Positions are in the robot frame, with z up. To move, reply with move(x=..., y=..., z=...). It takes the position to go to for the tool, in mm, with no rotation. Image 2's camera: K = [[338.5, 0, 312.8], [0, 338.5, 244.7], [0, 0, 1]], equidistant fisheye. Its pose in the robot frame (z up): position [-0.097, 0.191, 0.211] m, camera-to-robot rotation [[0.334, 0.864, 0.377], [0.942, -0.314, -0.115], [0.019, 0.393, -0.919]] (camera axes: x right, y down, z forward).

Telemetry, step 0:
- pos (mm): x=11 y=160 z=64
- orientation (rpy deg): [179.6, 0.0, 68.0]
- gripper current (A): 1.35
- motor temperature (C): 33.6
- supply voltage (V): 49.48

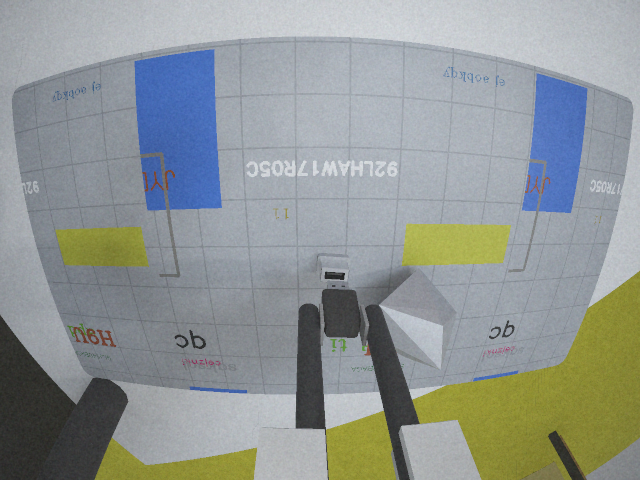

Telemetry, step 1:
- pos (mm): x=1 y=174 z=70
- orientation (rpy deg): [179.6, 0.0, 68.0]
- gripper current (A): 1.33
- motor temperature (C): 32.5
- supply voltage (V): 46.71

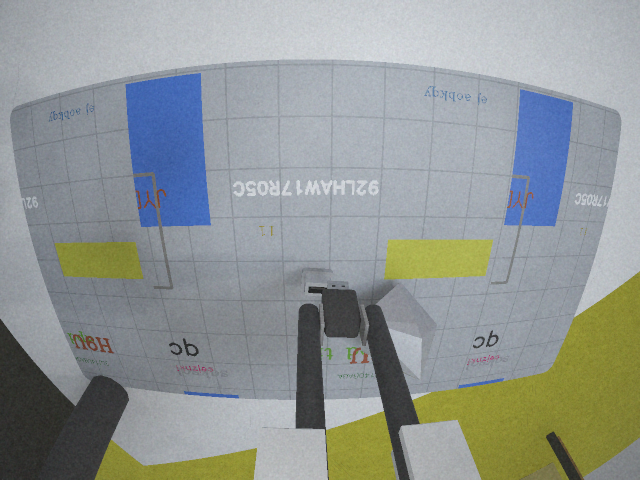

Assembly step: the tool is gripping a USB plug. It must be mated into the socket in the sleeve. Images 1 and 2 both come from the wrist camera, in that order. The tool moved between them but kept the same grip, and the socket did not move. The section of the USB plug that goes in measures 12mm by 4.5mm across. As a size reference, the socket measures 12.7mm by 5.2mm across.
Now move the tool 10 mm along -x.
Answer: move(x=-9, y=174, z=70)

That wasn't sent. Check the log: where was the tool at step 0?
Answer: x=11 y=160 z=64
